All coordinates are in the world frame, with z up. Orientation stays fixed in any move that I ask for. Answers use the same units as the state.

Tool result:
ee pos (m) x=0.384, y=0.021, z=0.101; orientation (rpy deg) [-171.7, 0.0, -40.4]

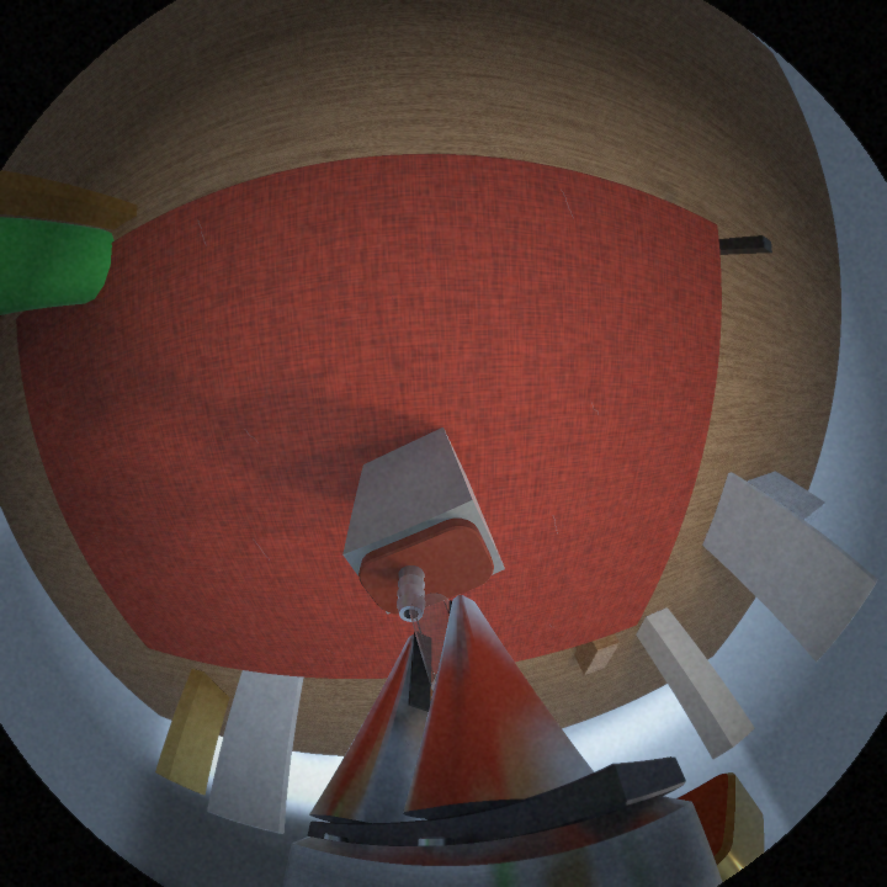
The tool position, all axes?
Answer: x=0.384, y=0.021, z=0.101
